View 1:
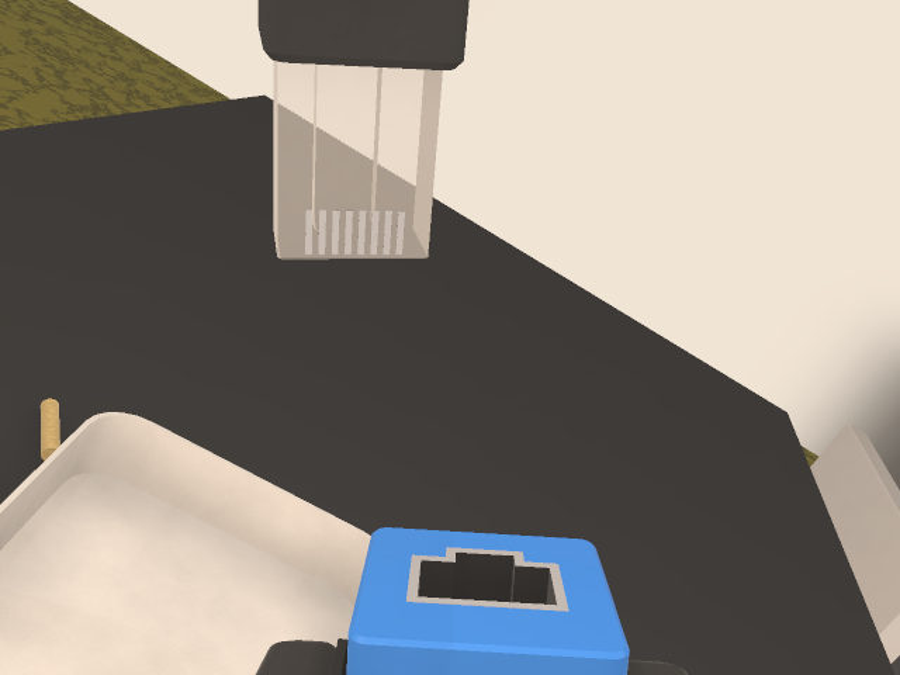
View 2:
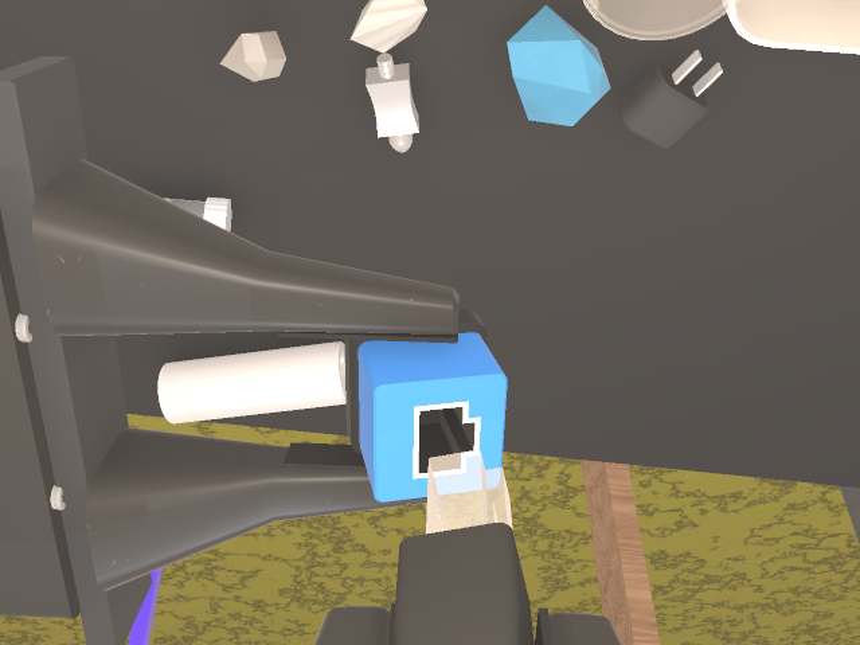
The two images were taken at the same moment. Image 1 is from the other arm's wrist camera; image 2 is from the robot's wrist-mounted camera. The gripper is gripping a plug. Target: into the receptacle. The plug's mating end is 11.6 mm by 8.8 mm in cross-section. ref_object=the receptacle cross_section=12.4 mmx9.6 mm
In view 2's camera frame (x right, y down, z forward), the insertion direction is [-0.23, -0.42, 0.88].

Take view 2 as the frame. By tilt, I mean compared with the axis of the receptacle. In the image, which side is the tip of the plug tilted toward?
Right

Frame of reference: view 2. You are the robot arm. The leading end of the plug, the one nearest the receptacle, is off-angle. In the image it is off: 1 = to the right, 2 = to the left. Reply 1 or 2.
1

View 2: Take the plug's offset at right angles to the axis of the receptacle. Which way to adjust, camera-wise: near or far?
Far.

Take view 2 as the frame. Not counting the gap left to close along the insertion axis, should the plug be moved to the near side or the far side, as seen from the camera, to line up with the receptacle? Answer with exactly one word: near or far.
far

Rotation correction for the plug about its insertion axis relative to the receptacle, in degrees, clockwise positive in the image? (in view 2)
+14

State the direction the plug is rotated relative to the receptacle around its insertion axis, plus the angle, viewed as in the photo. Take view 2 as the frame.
counterclockwise, 14°
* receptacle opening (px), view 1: (486, 581)
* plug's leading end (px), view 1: (348, 244)
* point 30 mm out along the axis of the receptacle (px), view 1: (509, 257)
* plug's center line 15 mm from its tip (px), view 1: (356, 51)
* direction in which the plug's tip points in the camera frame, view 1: [-0.09, 0.89, 0.44]
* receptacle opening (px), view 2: (440, 440)
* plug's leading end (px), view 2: (463, 488)
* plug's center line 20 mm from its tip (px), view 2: (466, 605)
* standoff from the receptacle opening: 30.8 mm
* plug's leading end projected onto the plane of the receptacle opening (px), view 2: (413, 374)
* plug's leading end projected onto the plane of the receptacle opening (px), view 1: (336, 598)

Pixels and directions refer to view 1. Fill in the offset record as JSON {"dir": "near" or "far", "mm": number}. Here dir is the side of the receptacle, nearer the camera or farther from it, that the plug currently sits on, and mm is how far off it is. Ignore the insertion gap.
{"dir": "near", "mm": 4.4}

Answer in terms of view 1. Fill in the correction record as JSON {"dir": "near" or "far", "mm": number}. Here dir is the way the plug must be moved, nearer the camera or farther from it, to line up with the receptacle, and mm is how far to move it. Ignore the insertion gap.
{"dir": "far", "mm": 4.4}
